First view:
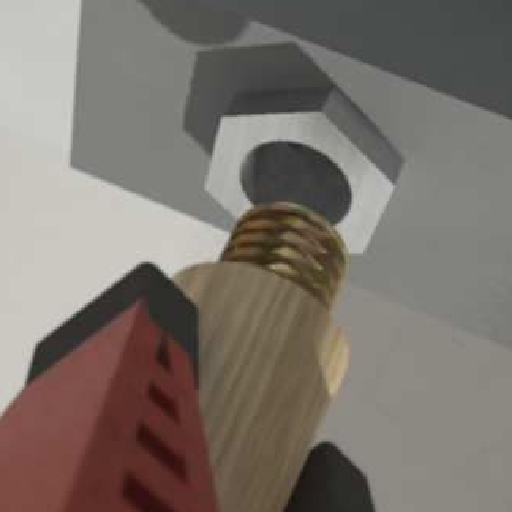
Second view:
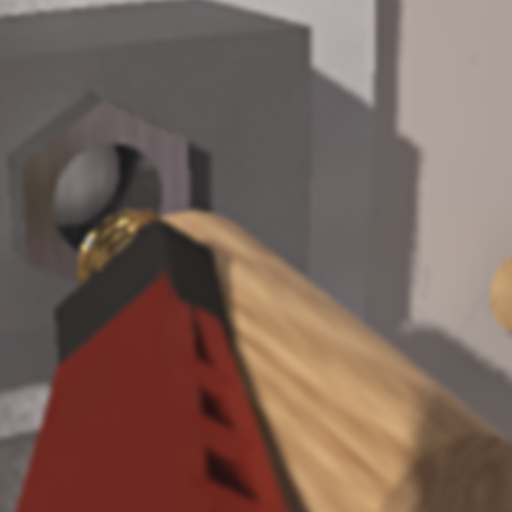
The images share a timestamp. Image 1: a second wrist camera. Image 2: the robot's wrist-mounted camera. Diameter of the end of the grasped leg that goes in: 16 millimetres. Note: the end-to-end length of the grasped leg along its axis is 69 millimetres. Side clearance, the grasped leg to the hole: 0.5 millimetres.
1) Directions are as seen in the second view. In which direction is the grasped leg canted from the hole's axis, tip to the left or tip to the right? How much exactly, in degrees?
0.0°

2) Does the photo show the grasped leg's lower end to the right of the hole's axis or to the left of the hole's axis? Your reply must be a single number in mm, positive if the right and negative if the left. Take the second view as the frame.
-2.9

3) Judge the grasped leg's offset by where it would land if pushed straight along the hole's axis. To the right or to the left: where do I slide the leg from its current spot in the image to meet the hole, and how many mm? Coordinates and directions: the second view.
To the right, 2.9 mm

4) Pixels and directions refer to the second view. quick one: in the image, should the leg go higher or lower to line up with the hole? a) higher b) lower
a

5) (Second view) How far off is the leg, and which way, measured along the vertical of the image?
4.6 mm toward the bottom

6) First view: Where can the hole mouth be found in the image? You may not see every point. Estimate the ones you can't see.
(294,187)

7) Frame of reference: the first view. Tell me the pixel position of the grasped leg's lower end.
(292,244)

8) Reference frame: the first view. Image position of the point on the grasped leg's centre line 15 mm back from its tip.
(253,328)

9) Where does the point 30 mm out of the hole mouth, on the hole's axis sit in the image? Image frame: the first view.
(220,342)

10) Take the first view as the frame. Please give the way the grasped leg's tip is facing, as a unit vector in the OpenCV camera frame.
[0.37, -0.70, 0.61]

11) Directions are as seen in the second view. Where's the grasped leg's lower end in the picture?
(129,264)

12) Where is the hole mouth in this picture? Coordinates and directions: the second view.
(108,201)

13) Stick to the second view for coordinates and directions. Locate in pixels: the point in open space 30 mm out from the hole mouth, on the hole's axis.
(205,269)

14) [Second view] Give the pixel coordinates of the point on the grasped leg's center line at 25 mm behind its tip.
(216,335)

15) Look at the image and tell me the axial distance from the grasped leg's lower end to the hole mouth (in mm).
14.2

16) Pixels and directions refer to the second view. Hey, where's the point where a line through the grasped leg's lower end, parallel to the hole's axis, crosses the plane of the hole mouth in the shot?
(88,233)

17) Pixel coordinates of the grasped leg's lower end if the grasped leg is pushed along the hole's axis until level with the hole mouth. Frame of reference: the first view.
(323,175)
